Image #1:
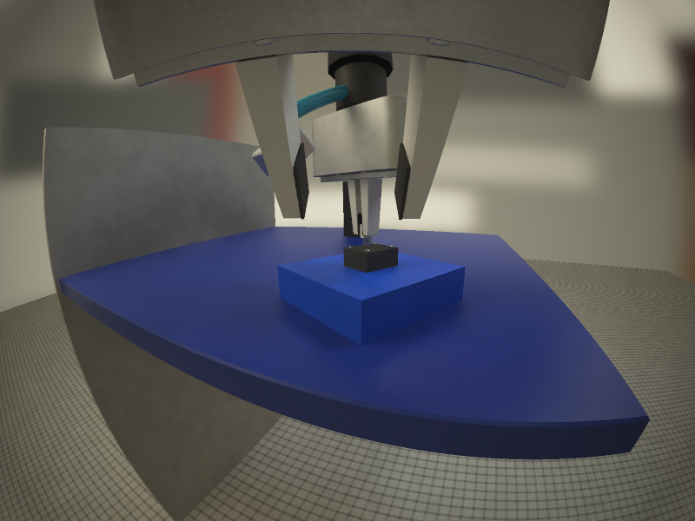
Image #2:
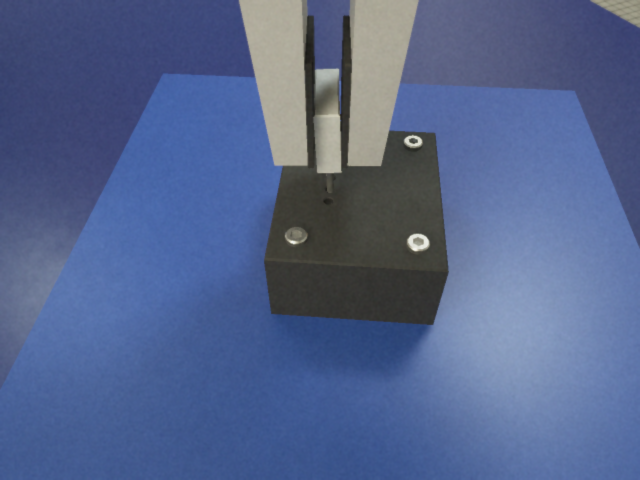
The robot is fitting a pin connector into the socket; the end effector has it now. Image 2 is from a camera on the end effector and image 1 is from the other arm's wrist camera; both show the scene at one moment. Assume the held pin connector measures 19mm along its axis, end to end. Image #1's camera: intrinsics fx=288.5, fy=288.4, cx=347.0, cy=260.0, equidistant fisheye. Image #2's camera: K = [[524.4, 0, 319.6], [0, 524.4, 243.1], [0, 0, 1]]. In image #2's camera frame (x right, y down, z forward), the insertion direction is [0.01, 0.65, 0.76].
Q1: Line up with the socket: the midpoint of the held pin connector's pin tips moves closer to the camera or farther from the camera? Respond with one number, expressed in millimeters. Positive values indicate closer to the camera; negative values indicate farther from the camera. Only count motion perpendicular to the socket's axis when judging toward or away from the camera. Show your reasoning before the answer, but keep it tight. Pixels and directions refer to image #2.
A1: Image #2: leading end at (330, 173), socket at (330, 183)
Image #1: leading end at (367, 243), socket at (367, 246)
Let g be the gap along the axis, d the offset away from image #2's camera, and s the offset to the right in image #2
s ≈ 0.0 mm
In image #2 it looks 2.1 mm out along the axis: 0.74 g + 0.68 d = 2.1
In image #1 it looks 2.7 mm out along the axis: 0.98 g + 0.12 d - 0.12 s = 2.7
Solving: g = 2.7 mm, d = 0.1 mm
=> 0.1
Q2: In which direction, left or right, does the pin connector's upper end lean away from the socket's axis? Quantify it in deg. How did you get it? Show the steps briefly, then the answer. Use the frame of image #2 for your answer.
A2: Leading end at (330, 173)
10 mm back along its center line: (328, 133)
If it were straight, that would be at (331, 133)
The difference has a component of 2.3 px left
At about 5.2 px/mm, that's 2.3 / 5.2 = 0.4 mm
Its upper end leans asin(0.4 / 10) = 2° that way, so its leading end points right
=> Left, 2°
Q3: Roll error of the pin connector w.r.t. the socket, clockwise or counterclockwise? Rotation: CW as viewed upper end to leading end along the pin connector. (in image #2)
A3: Counterclockwise
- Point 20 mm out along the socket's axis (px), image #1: (367, 226)
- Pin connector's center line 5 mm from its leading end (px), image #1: (367, 238)
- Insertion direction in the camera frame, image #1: [0.02, 0.98, 0.22]
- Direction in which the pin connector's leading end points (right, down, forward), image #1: [0.04, 0.98, 0.19]
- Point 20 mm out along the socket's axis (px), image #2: (331, 101)
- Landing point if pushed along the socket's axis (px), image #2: (330, 183)
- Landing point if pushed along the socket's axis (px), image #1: (367, 246)
